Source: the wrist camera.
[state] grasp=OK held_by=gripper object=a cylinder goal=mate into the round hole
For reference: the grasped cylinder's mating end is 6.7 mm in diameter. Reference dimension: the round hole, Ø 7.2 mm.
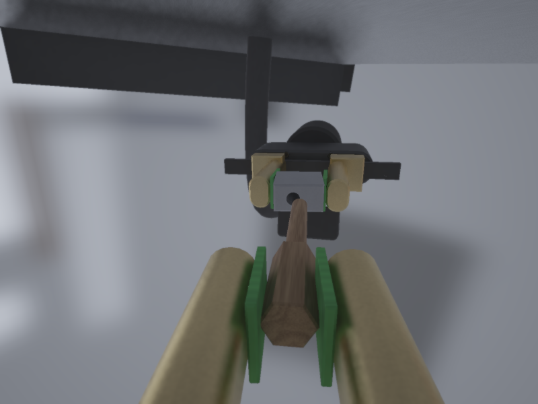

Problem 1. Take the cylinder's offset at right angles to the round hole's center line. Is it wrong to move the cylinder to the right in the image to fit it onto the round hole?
Yes
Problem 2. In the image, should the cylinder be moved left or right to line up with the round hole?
Left
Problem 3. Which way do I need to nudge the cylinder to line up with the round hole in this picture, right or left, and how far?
Left, 3.2 mm
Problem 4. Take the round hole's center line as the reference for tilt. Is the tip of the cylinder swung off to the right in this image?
Yes.
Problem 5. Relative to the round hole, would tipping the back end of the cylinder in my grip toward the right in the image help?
Yes
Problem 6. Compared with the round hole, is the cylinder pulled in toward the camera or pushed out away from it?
Pulled in
